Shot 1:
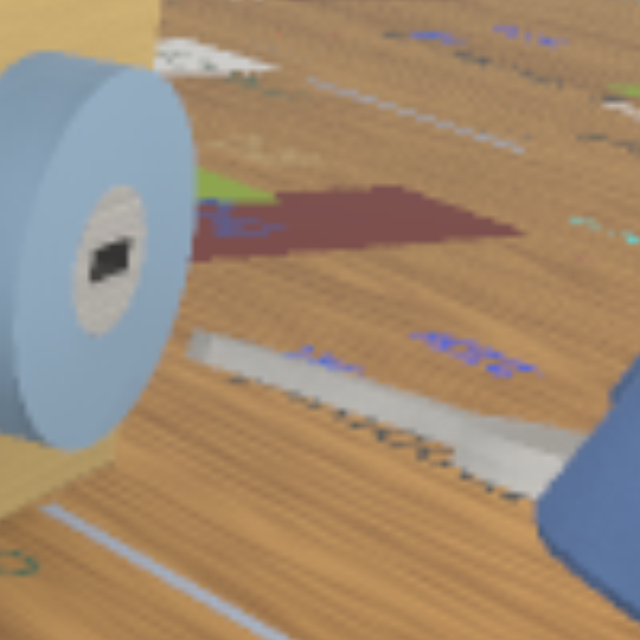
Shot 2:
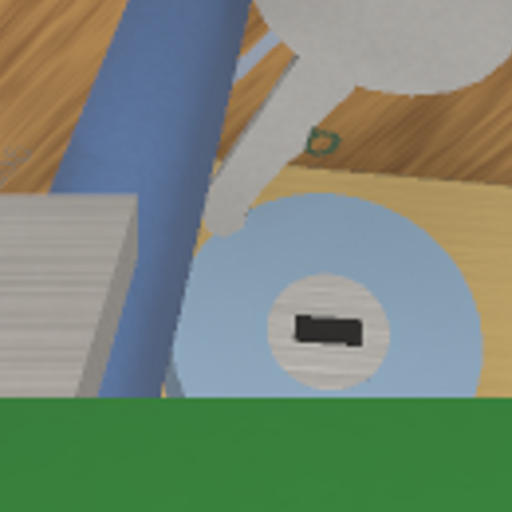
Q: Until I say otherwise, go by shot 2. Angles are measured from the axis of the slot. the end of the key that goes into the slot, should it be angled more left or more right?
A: right
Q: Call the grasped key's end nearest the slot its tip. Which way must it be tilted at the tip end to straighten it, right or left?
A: right
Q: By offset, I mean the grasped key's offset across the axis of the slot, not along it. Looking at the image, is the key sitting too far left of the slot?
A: Yes
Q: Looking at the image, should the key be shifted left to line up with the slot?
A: No
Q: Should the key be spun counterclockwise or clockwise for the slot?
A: Counterclockwise
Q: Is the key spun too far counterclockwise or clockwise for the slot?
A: Clockwise
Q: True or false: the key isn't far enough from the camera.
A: False
